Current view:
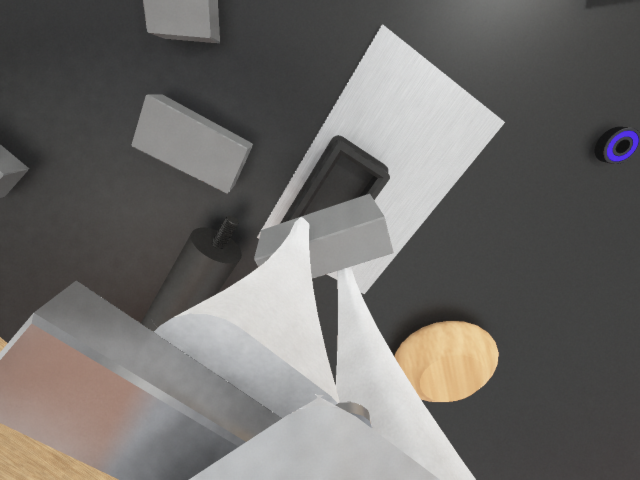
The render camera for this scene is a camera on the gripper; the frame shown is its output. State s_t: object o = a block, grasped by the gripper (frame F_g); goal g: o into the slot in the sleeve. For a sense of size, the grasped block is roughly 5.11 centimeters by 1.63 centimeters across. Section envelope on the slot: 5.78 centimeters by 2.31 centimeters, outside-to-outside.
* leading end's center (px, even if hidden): (320, 227)
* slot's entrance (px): (330, 212)
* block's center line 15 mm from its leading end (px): (322, 242)
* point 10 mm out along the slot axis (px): (331, 219)
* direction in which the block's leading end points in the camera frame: [-0.06, -0.45, 0.89]
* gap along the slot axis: 28.2 mm
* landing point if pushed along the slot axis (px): (319, 206)
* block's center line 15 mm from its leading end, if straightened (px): (321, 241)
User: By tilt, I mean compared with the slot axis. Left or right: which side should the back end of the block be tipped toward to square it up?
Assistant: Left
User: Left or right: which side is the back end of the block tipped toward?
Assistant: Right
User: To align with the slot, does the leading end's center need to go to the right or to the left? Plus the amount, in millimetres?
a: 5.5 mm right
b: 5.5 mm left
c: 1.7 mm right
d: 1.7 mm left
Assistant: a
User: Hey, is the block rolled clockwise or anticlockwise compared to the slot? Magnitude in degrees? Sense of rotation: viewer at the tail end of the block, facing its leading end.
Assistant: 40° clockwise
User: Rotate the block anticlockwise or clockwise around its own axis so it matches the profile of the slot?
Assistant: anticlockwise
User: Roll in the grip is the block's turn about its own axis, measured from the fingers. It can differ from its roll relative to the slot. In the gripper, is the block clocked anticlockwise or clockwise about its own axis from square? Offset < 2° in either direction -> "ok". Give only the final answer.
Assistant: clockwise
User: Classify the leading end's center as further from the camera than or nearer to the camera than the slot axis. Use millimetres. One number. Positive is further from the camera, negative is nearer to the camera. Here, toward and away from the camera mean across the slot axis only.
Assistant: -4.0
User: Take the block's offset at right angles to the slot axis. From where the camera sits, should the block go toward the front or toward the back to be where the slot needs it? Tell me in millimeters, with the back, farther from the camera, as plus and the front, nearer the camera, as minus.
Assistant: +4.0 mm
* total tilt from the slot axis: 3°
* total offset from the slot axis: 6.8 mm
